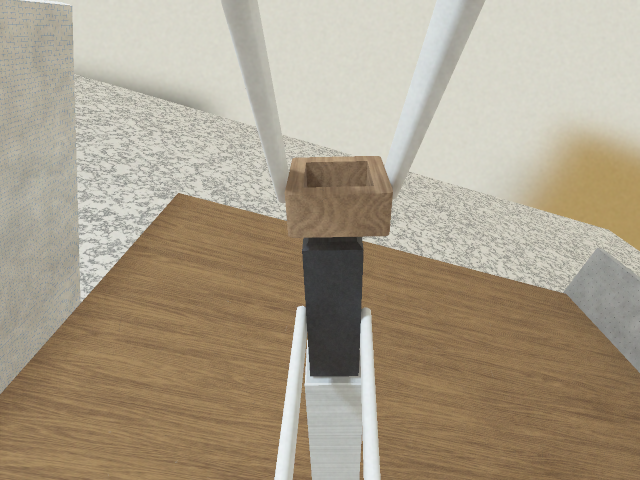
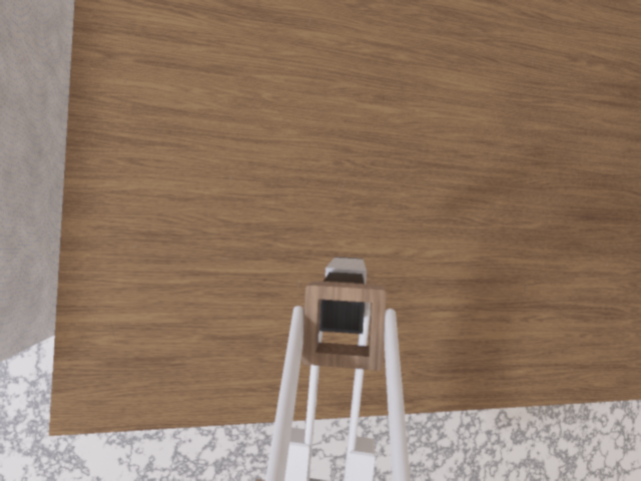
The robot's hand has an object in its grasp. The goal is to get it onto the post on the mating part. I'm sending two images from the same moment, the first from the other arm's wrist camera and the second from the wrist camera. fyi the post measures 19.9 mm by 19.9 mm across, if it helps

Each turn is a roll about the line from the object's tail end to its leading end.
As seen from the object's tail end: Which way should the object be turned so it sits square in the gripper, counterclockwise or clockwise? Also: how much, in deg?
counterclockwise, 2.0°
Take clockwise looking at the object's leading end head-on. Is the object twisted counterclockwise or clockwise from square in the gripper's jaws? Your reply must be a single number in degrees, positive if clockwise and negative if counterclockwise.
-2.0
